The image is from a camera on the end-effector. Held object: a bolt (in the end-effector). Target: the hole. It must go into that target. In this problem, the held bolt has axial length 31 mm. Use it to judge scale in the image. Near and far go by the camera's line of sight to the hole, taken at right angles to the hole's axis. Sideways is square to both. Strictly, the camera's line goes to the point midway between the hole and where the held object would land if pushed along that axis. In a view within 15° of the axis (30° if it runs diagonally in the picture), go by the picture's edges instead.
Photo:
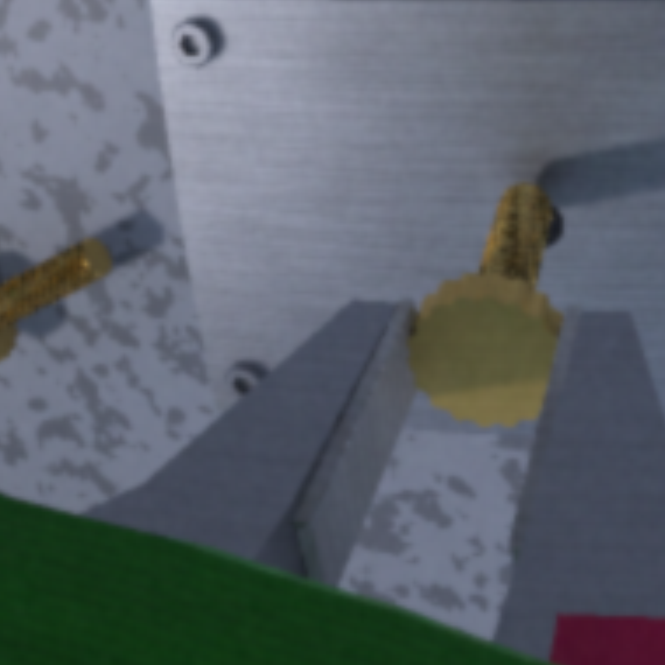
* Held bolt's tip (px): [526, 205]
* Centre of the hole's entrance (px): [536, 224]
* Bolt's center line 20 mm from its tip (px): [501, 300]
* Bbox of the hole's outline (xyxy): [509, 198, 564, 248]
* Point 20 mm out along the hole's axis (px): [504, 307]
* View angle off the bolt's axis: 29°
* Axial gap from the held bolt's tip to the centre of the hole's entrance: 4 mm
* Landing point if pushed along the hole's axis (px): [531, 191]

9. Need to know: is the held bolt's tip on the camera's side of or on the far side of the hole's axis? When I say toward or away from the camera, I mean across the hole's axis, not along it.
Camera's side

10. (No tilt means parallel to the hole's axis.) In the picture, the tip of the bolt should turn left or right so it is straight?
right

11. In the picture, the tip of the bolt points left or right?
left

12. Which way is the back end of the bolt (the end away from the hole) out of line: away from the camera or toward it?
Away from the camera

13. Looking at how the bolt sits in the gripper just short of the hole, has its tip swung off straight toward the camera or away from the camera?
Its tip has swung 2° toward the camera.
